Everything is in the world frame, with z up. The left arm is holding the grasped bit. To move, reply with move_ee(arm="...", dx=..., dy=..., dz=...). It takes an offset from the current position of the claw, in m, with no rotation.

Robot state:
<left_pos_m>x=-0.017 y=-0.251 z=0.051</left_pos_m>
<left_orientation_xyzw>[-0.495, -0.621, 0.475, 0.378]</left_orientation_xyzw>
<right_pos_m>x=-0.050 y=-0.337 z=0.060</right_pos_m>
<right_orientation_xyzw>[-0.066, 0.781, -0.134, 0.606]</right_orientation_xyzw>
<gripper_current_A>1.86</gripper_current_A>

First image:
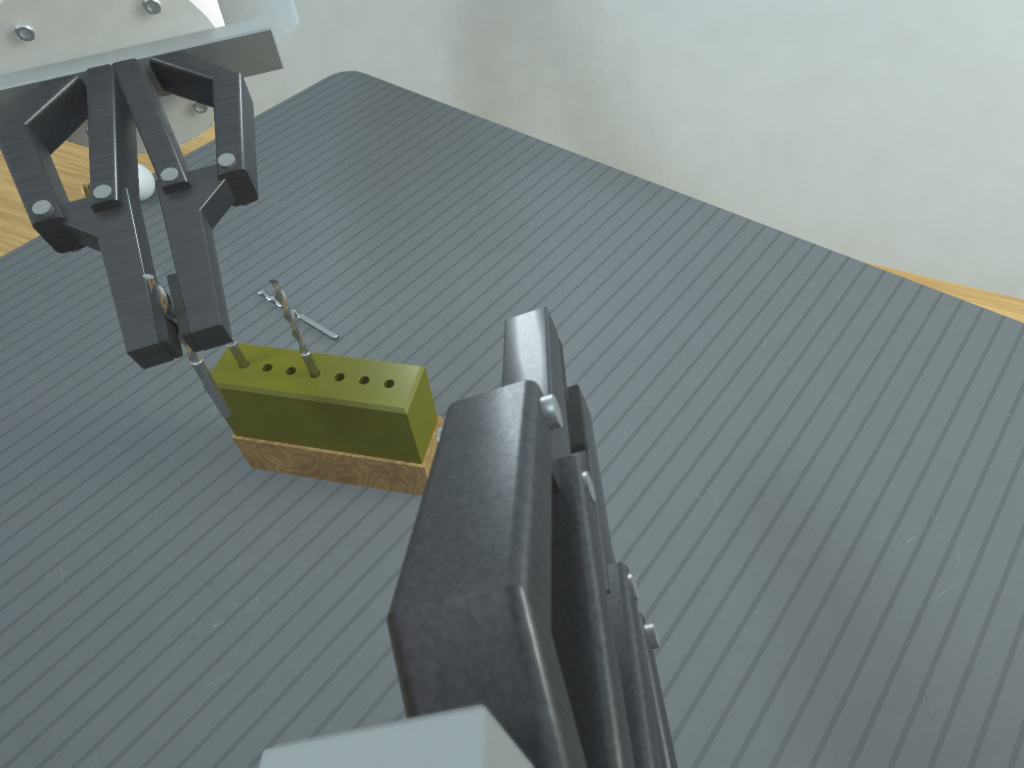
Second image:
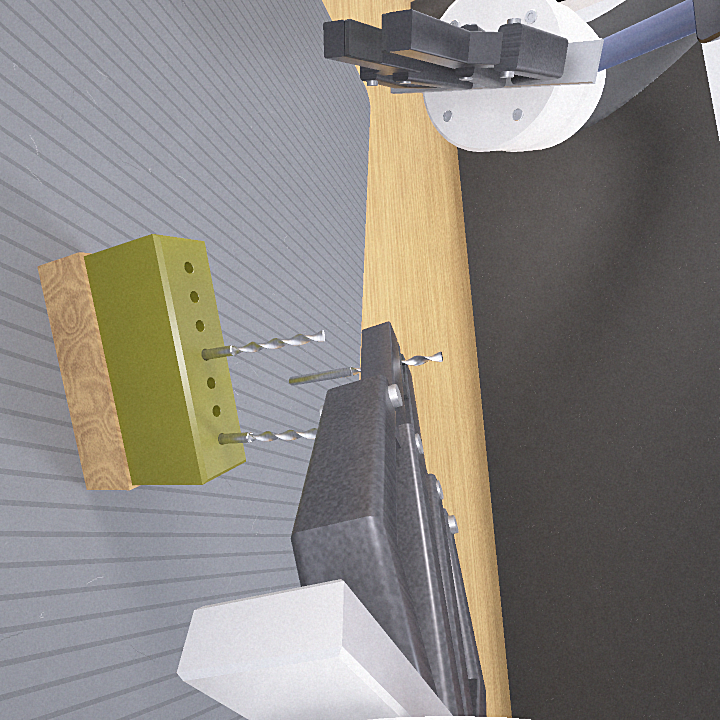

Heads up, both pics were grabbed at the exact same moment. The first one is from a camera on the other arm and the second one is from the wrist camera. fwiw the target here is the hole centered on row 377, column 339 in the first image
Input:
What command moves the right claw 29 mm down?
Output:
move_ee(arm="right", dx=0.000, dy=0.000, dz=-0.029)
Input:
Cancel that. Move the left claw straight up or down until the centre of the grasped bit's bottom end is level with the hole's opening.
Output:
move_ee(arm="left", dx=0.000, dy=0.000, dz=-0.010)
